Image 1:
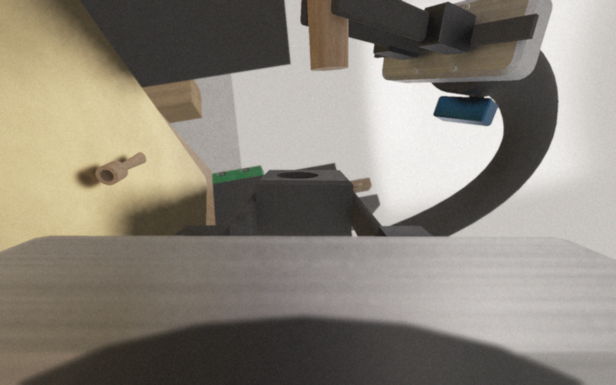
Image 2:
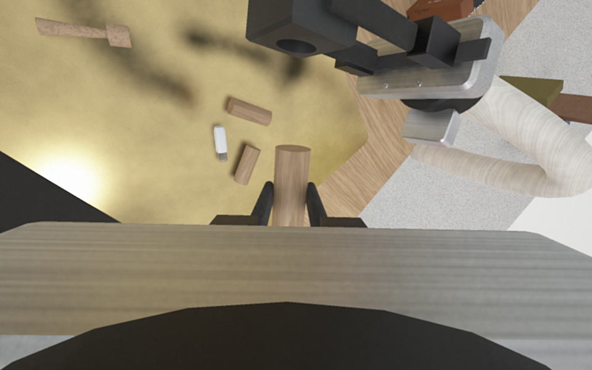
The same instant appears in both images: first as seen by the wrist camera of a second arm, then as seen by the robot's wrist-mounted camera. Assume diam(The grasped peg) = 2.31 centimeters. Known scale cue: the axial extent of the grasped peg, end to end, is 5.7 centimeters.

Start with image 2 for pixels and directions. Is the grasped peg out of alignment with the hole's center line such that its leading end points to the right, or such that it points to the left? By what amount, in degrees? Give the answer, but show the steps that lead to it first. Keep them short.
Leading end at [293, 148]
50 mm back along its center line: [288, 217]
If it were straight, that would be at [283, 220]
The difference has a component of 4.4 px to the right
At about 1.43 px/mm, that's 4.4 / 1.43 = 3.1 mm
Its tail end leans asin(3.1 / 50) = 4° that way, so its leading end points to the left
Answer: Left, 4°
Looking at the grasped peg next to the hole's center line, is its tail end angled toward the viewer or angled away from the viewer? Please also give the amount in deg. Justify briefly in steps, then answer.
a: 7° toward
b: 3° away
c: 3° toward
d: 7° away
If it were straight, the grasped peg would be seen about 94° from end-on
It's seen about 101° from end-on
Its tail end leans 101 - 94 = 7° away from the viewer, so its leading end points toward the viewer
Answer: d
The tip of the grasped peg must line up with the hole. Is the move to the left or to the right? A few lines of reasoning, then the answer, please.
Leading end at [293, 148], hole at [296, 46]
Gap along the axis ≈ 65.0 mm
Pushed straight in, it lands at [307, 38]
Its miss has a component of 10.4 px to the right
Scale that way ≈ 1.6 px/mm
Offset = 10.4 / 1.6 = 6.5 mm
Answer: Left
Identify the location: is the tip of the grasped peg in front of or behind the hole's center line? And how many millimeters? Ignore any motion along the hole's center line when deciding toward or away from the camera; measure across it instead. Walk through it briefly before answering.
Image 2: leading end at [293, 148], hole at [296, 46]
Image 1: leading end at [329, 68], hole at [297, 175]
Let g be the gap along the axis, d the offset away from image 2's camera, and s the offset to the right in image 2
s ≈ 6.5 mm
In image 2 it looks 57.3 mm out along the axis: 0.96 g + 0.27 d = 57.3
In image 1 it looks 19.6 mm across the axis (right is positive): -0.84 d + 0.54 s = 19.6
Solving: g = 65.1 mm, d = -19.2 mm
Answer: In front, 19.2 mm
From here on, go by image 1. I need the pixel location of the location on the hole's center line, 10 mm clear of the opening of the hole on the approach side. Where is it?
[297, 159]
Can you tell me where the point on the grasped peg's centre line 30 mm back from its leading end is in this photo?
[327, 11]
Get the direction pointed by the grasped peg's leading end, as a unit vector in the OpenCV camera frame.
[0.06, 0.94, 0.34]
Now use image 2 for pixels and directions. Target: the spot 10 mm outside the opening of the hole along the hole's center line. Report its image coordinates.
[294, 62]
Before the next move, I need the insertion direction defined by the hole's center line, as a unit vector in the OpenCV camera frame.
[0.14, -0.97, -0.21]
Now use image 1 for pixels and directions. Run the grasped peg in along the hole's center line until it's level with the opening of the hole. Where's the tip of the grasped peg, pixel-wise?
[326, 173]
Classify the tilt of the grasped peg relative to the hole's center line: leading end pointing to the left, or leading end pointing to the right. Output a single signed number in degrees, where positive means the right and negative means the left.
+4
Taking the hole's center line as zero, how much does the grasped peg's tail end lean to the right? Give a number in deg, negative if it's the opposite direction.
-4
